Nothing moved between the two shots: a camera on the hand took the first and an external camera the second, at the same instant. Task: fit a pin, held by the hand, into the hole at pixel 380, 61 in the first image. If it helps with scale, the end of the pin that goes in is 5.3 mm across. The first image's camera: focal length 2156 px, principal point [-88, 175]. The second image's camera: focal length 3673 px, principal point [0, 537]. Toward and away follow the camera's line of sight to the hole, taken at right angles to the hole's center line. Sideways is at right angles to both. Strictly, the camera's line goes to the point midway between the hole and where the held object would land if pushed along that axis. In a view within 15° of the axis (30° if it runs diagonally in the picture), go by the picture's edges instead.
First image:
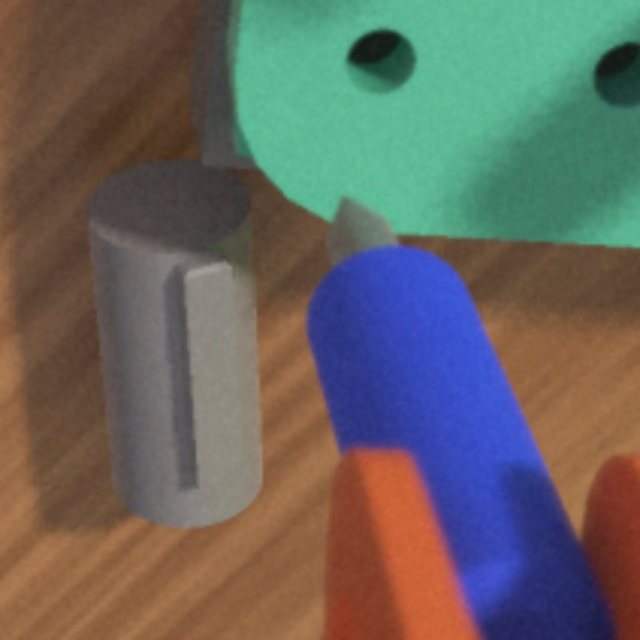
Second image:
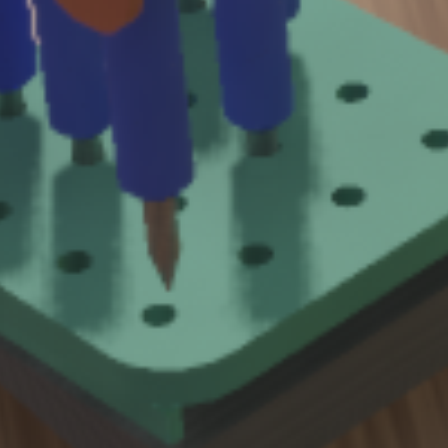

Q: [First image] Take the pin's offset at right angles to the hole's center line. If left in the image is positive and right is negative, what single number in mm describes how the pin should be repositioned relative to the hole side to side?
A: -7 mm
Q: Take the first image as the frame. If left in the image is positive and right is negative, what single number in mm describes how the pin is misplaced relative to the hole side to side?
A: +7 mm
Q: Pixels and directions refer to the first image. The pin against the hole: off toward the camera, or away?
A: away
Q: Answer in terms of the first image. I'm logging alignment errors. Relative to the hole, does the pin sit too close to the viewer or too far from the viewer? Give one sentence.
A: It sits too far from the viewer.
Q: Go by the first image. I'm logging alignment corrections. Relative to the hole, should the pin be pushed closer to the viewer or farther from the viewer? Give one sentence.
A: It should be pushed closer to the viewer.
